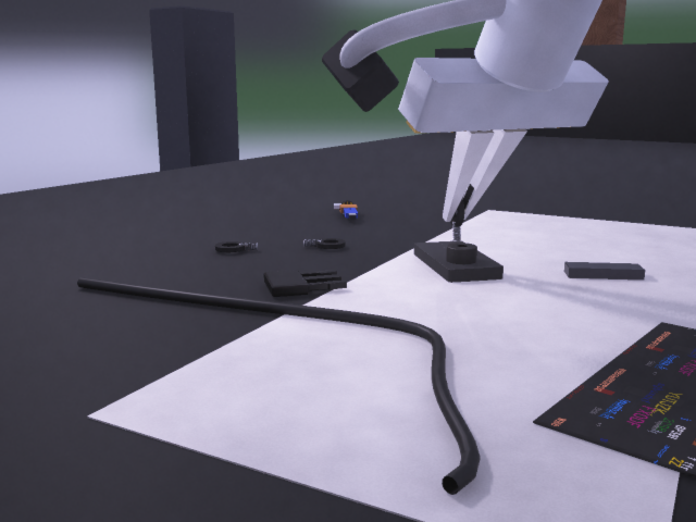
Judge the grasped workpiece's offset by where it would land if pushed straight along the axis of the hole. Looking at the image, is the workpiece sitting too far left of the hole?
Yes
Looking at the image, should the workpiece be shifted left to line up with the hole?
No
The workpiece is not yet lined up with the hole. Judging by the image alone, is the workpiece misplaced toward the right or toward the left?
Toward the left
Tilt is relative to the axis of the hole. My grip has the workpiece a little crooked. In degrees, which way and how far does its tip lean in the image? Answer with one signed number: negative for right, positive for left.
-3°
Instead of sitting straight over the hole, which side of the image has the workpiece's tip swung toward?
Right
